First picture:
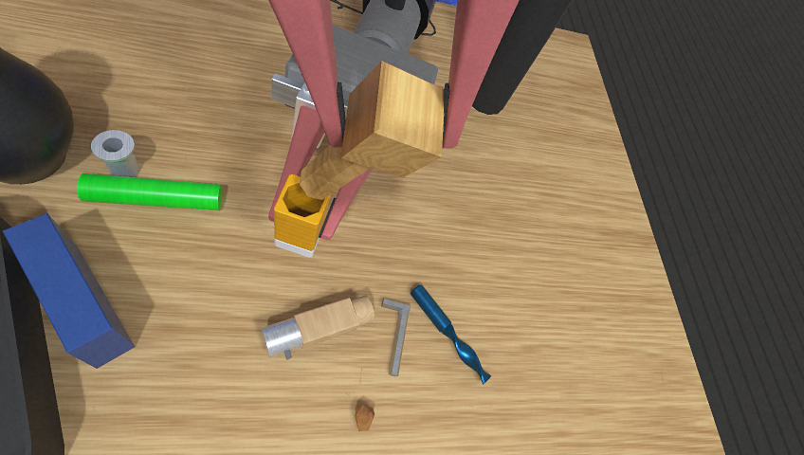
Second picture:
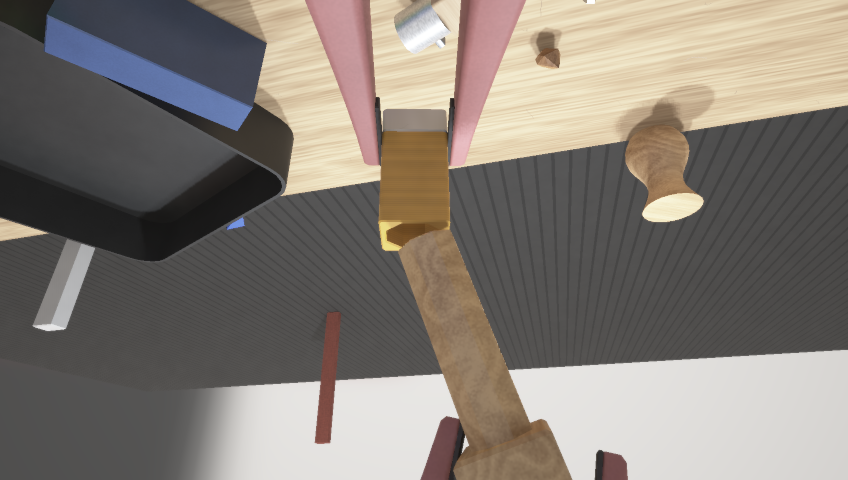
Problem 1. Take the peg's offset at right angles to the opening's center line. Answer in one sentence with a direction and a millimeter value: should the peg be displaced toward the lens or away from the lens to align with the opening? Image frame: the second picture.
It should be displaced 7 mm away from the lens.

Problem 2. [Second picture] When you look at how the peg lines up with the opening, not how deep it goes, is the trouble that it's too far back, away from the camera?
No

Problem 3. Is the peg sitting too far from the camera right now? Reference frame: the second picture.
No

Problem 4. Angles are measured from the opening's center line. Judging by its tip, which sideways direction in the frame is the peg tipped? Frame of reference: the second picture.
Left

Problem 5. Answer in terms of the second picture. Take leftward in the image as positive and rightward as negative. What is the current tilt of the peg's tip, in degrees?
20°

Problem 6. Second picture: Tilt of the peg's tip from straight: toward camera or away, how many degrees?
Toward, 6°

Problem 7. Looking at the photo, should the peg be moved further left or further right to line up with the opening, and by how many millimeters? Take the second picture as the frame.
Further left, 3 mm
